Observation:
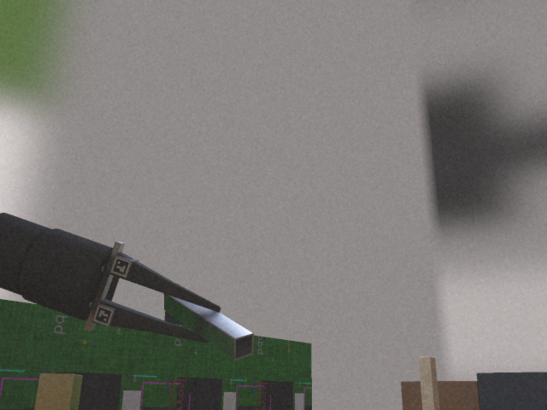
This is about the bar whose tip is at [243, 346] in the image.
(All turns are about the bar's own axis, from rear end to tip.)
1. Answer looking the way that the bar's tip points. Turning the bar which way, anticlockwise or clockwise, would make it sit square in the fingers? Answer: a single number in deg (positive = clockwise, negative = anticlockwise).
-22
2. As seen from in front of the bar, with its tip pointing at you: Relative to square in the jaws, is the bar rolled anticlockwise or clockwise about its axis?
anticlockwise
